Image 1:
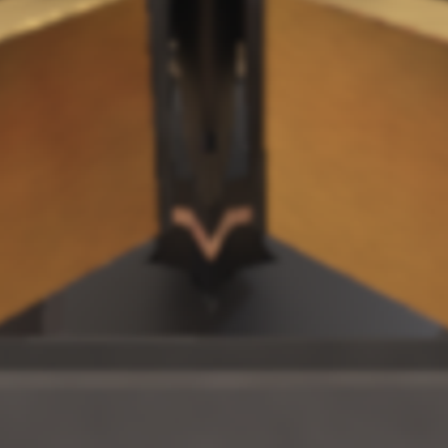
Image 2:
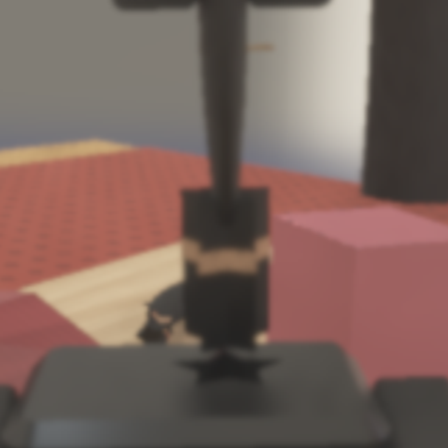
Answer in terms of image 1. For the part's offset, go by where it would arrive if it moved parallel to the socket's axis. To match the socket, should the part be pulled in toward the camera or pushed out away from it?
Pushed out
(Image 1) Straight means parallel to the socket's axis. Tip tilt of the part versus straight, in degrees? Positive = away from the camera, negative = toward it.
-5°
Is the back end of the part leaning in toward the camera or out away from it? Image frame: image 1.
away
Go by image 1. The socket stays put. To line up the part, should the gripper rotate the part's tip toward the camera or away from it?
Rotate the tip 5° away from the camera.
